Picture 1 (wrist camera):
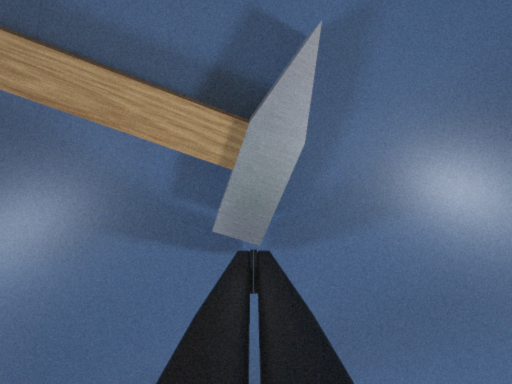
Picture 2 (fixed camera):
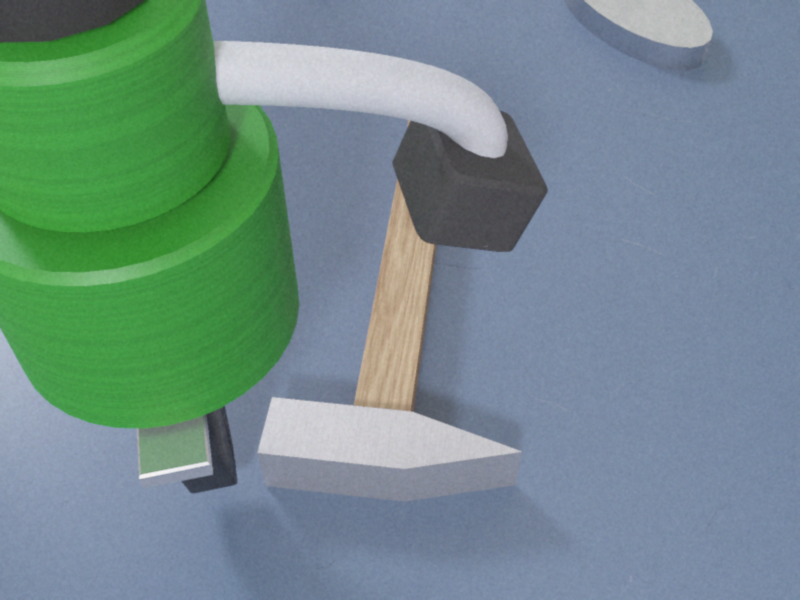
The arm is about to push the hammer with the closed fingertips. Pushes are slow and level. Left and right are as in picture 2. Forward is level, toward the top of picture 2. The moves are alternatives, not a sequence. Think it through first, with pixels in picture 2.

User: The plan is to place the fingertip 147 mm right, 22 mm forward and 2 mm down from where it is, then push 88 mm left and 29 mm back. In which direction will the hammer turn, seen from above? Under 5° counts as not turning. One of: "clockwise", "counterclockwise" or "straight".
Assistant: Center of mass: [374, 422]
Path: [616, 419] to [377, 491]
Looking along the push, its line passes 28 mm left of the center of mass.
Pushing on the left turns it clockwise.
Answer: clockwise

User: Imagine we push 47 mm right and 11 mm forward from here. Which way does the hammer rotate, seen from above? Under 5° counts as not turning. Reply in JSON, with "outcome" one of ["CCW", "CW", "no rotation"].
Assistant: Center of mass: [374, 422]
Path: [212, 469] to [347, 442]
Looking along the push, its line passes 7 mm right of the center of mass.
Pushing on the right turns it counterclockwise.
Answer: {"outcome": "CCW"}

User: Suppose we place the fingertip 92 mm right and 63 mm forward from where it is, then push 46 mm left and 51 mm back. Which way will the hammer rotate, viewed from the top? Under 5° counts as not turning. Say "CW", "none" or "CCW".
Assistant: Center of mass: [374, 422]
Path: [463, 329] to [342, 440]
Looking along the push, its line passes 2 mm right of the center of mass.
The fingertip meets that side 55° from head-on, so it slides along it, and the force ends up right of the center of mass.
That turns it counterclockwise.
Answer: CCW
